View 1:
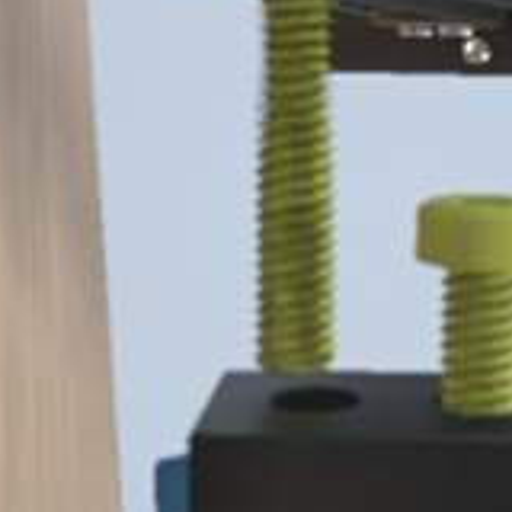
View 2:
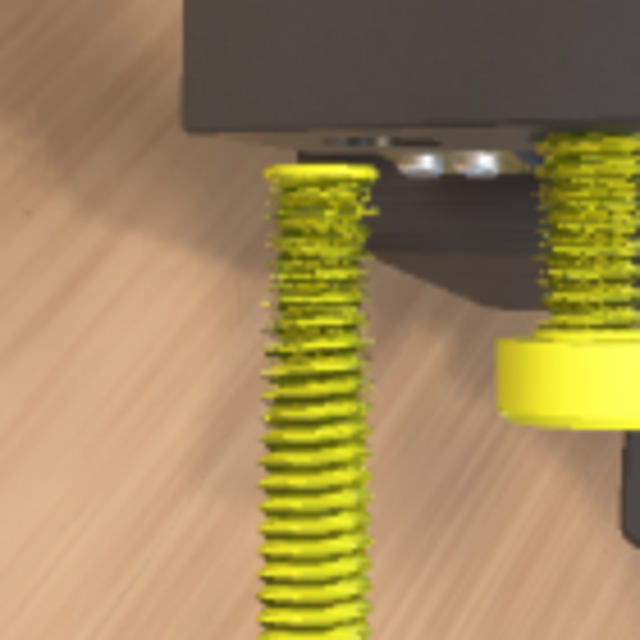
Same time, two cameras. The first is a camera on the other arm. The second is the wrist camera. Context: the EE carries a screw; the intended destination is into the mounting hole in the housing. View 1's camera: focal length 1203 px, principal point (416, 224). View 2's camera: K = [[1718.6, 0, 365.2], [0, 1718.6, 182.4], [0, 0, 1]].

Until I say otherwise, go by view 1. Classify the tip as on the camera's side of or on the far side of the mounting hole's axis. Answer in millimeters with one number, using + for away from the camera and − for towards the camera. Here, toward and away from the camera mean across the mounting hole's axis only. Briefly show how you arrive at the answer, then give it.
View 1: tip at (295, 363), mounting hole at (314, 399)
View 2: tip at (320, 168), mounting hole at (382, 142)
Let g be the gap along the axis, d the offset away from view 1's camera, and s the offset to the right in view 1
s ≈ -2.3 mm
In view 1 it looks 4.3 mm out along the axis: 0.96 g + 0.29 d = 4.3
In view 2 it looks -5.2 mm across the axis (right is positive): -0.49 d + 0.87 s = -5.2
Solving: g = 2.5 mm, d = 6.5 mm
Final answer: 6.5
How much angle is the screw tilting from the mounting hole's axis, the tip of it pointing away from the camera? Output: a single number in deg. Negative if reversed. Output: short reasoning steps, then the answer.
If it were straight, the screw would be seen about 75° from end-on
It's seen about 75° from end-on
Its rear end leans 75 - 75 = 0°
Final answer: 0
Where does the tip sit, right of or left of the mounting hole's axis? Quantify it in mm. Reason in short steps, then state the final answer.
Tip at (295, 363), mounting hole at (314, 399)
Gap along the axis ≈ 2.5 mm
Pushed straight in, it lands at (295, 383)
Its miss has a component of 19.4 px left
Scale that way ≈ 8.56 px/mm
Offset = 19.4 / 8.56 = 2.3 mm
Final answer: 2.3 mm left
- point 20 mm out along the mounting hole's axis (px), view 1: (314, 226)
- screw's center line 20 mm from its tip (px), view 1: (295, 197)
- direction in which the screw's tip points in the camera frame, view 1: [-0.01, 0.99, 0.15]
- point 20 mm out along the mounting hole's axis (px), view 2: (379, 373)
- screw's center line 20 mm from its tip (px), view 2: (317, 406)
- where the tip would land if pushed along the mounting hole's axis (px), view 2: (320, 137)
